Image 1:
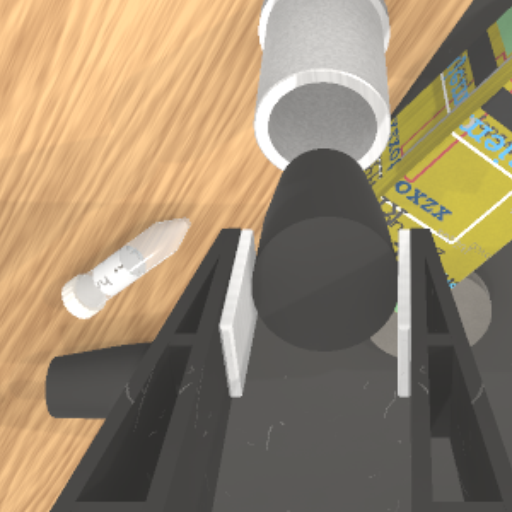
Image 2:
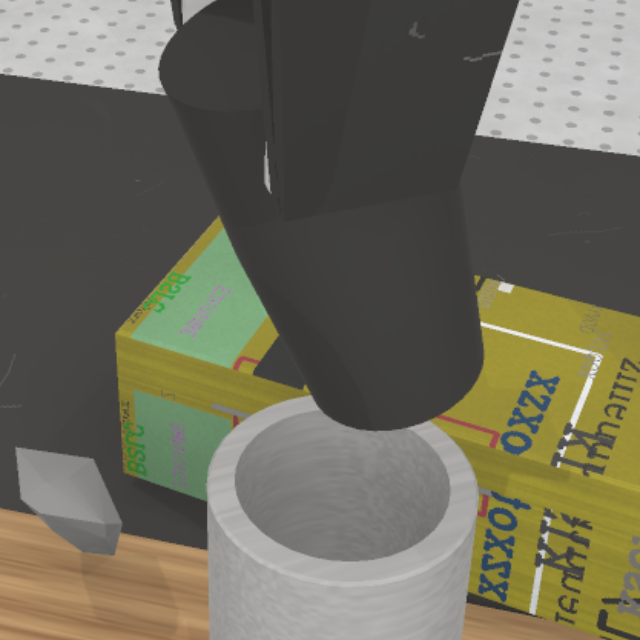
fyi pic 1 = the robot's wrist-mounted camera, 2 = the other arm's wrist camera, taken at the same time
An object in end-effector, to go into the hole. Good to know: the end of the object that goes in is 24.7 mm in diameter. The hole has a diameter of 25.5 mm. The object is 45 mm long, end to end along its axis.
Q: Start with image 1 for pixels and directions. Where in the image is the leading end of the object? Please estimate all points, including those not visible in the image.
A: (323, 191)
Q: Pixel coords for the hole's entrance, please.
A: (322, 128)
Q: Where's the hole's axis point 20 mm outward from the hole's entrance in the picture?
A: (321, 181)
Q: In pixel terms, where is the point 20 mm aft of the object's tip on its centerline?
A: (324, 227)
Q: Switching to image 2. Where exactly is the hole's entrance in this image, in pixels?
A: (341, 480)
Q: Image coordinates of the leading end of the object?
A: (395, 364)
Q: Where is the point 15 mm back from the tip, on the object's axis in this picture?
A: (363, 265)
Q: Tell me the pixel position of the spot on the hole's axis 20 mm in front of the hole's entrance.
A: (348, 347)
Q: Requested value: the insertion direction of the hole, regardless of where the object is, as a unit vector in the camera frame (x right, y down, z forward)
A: [0.02, 0.84, 0.54]
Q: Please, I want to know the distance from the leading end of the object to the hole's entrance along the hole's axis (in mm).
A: 16.1
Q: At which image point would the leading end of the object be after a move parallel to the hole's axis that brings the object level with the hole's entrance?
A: (387, 470)
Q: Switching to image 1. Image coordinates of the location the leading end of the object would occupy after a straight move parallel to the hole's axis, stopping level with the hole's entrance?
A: (324, 148)
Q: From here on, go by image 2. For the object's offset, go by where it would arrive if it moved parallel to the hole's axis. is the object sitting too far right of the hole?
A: yes
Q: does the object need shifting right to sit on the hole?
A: no
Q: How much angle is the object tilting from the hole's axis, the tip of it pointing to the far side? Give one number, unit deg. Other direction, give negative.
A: 5
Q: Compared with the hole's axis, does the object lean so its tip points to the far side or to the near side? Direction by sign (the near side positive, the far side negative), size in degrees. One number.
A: -5
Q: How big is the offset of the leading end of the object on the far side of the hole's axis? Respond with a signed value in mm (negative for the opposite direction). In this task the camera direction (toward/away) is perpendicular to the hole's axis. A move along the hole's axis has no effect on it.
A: 2.4
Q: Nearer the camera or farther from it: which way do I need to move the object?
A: Nearer the camera.
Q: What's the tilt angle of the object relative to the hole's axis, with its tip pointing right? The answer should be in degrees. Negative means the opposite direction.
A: 16
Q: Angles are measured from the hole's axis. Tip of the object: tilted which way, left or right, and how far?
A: 16° to the right
